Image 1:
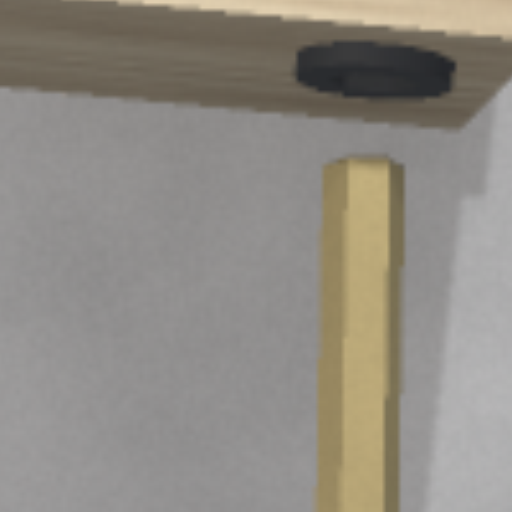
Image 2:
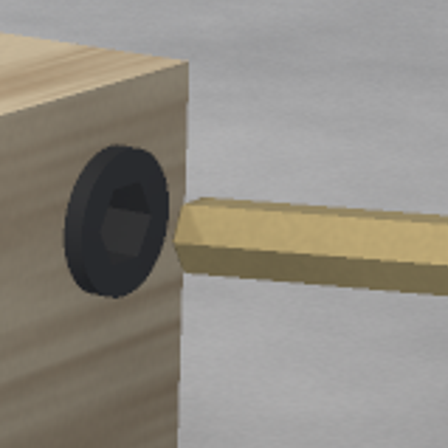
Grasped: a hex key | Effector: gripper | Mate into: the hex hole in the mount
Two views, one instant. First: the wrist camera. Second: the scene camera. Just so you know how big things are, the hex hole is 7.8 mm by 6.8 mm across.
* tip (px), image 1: (363, 163)
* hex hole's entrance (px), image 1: (372, 83)
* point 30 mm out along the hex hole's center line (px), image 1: (333, 436)
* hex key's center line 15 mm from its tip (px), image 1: (360, 339)
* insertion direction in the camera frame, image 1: [0.10, -0.99, -0.08]
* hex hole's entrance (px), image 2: (125, 223)
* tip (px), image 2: (189, 234)
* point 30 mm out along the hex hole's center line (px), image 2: (420, 277)
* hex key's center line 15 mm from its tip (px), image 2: (344, 247)
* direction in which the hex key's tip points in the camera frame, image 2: [-0.80, -0.13, 0.58]
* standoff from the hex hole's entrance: 6.8 mm
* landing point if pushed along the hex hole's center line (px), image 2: (125, 223)
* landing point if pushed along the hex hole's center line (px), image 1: (372, 83)
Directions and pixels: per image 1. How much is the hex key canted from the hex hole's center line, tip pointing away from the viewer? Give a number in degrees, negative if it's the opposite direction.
3.2
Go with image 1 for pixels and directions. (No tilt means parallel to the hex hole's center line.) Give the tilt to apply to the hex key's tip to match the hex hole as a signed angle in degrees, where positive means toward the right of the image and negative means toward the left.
+5.2°
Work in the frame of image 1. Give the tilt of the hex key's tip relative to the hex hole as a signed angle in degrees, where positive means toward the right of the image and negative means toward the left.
-5.2°
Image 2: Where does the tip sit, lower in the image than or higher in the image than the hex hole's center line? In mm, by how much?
0.0 mm
